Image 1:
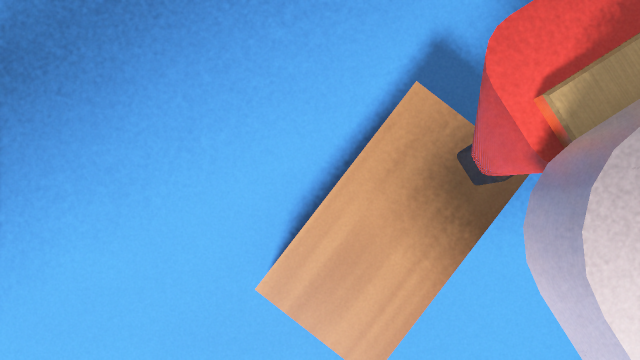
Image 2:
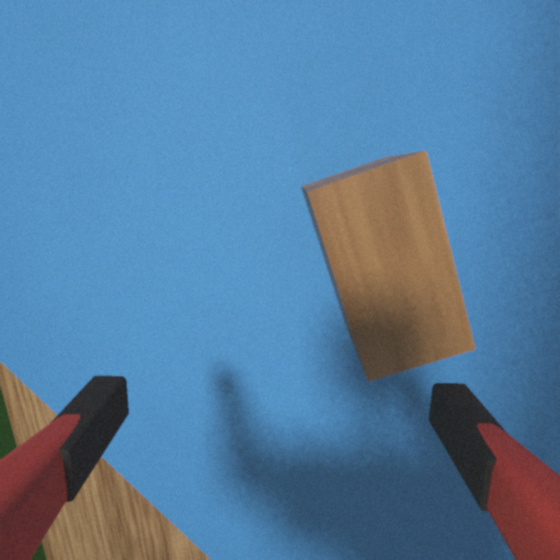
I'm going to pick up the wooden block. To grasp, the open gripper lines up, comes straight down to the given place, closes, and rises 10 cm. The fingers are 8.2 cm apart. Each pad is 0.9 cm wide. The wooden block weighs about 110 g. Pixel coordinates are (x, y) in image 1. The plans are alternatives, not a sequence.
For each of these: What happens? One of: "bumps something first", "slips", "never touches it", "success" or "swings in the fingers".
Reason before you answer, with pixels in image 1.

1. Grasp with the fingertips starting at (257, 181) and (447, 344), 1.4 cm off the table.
Way in: clear.
The fingers overlap it by 4.4 cm from their tips.
Width at the pads: 4.1 cm
Once gripped, the pads press on it head-on.
Weight: about 110 g
Center of mass: (386, 228), 1.5 cm horizontally from the middle of where it's gripped
The pads can hold that.
Answer: success

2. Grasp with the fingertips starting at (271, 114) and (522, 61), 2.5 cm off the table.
Way in: clear.
The fingers overlap it by 3.3 cm from their tips.
They meet a corner or a slope.
That's too steep for friction to hold.
Answer: slips

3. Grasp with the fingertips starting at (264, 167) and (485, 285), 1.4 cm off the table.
Way in: clear.
The fingers overlap it by 4.4 cm from their tips.
Width at the pads: 4.3 cm
Once gripped, the pads press on it about 10° from head-on.
Weight: about 110 g
Center of mass: (386, 228), 0.2 cm horizontally from the middle of where it's gripped
The pads can hold that.
Answer: success

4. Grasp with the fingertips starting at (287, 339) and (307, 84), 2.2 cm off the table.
Way in: clear.
The fingers overlap it by 3.6 cm from their tips.
They meet a corner or a slope.
That's too steep for friction to hold.
Answer: slips
